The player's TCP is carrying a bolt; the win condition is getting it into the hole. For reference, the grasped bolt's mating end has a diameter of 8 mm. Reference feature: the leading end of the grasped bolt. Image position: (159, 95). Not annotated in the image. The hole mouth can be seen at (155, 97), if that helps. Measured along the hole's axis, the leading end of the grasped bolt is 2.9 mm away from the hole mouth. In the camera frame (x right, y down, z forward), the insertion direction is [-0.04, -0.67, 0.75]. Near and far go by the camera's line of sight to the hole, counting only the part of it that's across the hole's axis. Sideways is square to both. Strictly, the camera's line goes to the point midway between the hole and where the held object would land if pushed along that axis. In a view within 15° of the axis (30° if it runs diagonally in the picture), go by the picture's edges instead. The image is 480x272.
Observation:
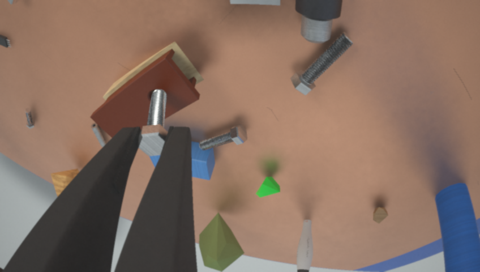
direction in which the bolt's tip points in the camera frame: [-0.20, -0.66, 0.73]
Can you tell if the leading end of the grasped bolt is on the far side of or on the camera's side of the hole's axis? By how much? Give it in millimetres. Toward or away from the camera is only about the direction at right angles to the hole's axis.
camera's side, 4.4 mm
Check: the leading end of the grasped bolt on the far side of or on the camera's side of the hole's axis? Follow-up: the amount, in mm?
camera's side, 4.4 mm
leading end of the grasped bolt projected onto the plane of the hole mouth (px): (160, 92)
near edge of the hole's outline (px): (158, 91)
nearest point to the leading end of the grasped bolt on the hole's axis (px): (154, 100)
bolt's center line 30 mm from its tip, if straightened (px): (144, 131)
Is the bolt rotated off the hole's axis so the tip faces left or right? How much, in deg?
left, 8°
